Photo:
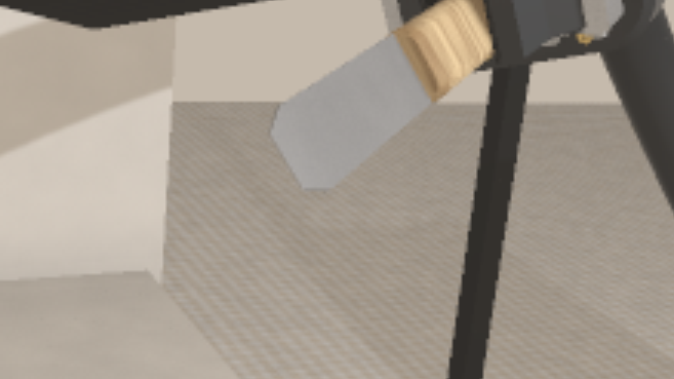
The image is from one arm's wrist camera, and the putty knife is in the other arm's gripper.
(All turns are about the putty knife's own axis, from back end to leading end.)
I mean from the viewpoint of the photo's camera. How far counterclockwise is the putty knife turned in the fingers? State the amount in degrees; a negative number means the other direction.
+18

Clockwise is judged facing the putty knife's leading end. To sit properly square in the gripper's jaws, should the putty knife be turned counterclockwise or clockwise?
clockwise

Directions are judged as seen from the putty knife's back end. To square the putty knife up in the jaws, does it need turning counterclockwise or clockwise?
counterclockwise

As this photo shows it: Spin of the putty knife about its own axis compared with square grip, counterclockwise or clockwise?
counterclockwise

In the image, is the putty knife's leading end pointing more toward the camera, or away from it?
toward
